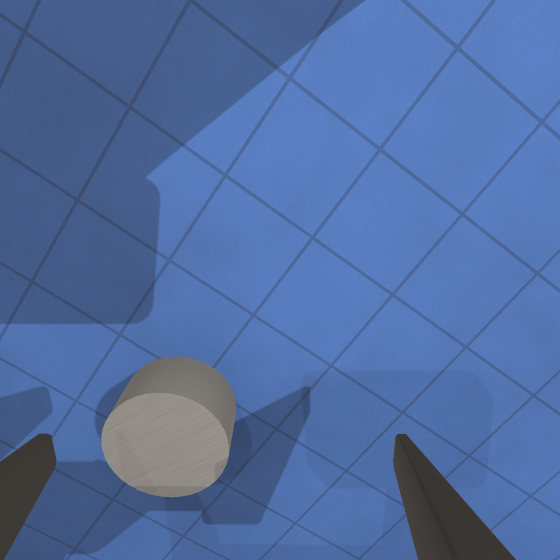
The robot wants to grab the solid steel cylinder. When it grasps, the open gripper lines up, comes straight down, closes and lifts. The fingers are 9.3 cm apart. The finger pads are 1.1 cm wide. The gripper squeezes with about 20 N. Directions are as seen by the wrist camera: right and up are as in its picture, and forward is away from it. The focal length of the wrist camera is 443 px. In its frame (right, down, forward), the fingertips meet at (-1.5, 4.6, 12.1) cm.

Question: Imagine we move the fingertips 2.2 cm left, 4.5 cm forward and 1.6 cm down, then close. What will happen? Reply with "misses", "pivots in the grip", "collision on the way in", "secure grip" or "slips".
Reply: secure grip

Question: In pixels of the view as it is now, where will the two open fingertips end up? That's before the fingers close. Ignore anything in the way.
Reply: (56, 446) and (303, 446)

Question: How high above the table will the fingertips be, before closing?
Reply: 1.6 cm

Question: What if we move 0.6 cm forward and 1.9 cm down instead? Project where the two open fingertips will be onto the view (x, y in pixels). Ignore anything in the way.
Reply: (65, 505) and (388, 507)

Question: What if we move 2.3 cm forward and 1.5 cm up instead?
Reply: (90, 375) and (375, 375)

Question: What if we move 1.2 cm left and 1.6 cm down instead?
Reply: (8, 505) and (350, 506)
